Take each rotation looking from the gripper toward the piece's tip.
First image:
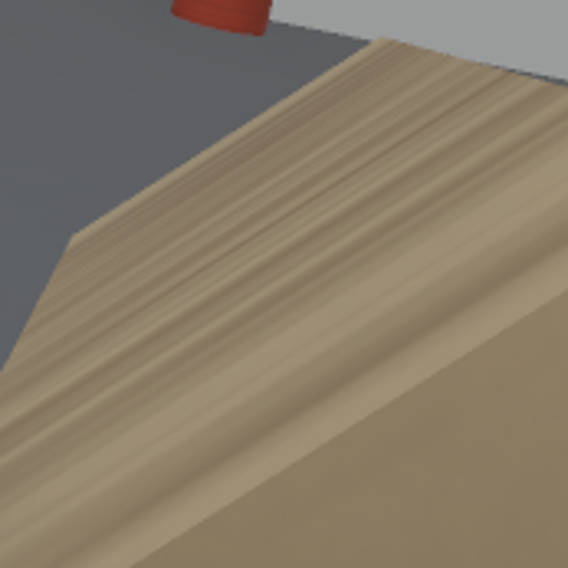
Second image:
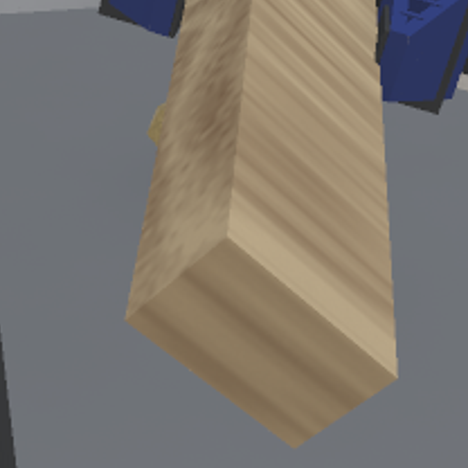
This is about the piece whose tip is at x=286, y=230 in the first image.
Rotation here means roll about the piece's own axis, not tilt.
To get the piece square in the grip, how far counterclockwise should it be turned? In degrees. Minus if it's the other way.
-31

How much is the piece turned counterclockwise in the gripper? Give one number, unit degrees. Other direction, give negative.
+31
